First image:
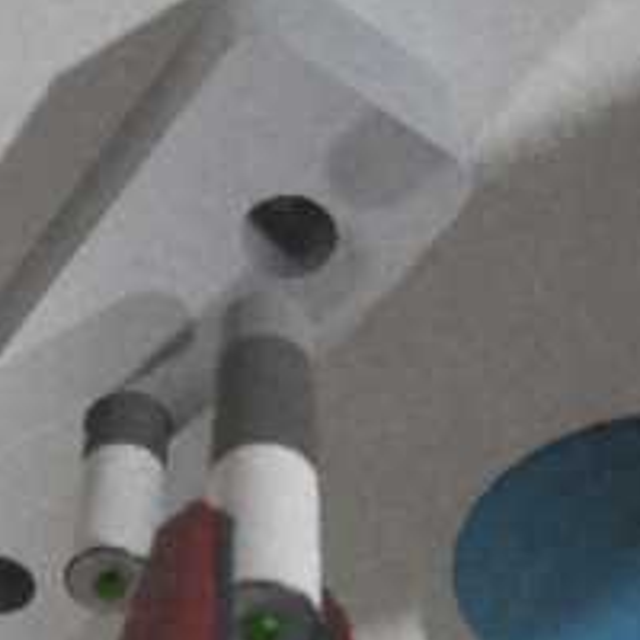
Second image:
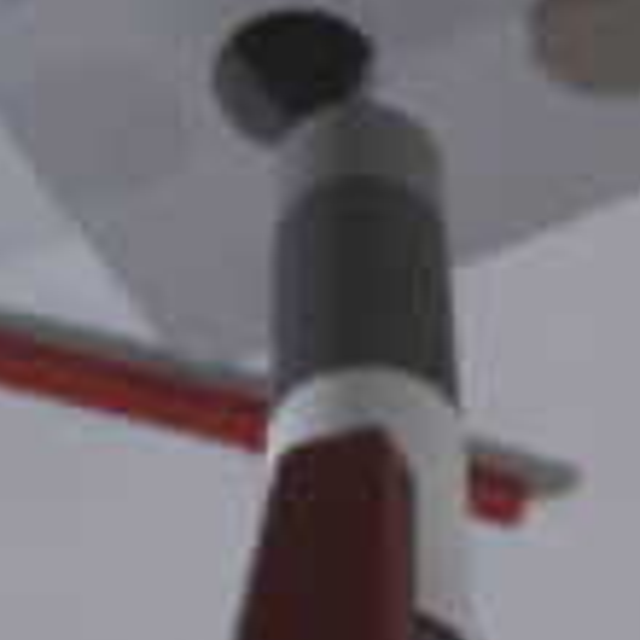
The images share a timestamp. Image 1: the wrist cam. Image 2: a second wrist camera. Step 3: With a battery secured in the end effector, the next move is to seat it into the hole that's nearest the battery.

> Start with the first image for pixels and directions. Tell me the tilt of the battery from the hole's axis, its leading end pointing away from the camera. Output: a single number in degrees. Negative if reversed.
-1
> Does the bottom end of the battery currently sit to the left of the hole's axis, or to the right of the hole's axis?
left
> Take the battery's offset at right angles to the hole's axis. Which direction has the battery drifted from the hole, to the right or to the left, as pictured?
It has drifted to the left.
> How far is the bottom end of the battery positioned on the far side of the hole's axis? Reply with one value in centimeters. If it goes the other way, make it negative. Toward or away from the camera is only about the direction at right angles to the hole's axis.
0.36
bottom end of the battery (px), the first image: (265, 329)
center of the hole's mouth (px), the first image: (288, 237)
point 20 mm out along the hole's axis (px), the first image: (290, 337)
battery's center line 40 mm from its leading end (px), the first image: (260, 591)
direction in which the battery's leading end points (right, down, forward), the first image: [0.02, -0.61, 0.79]
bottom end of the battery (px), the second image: (358, 170)
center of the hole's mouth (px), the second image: (298, 81)
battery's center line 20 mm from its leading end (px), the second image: (363, 374)
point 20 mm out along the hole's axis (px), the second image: (293, 263)
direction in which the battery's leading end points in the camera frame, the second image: [-0.02, -0.59, 0.81]
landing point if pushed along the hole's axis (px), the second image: (358, 54)
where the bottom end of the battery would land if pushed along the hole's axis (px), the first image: (265, 264)
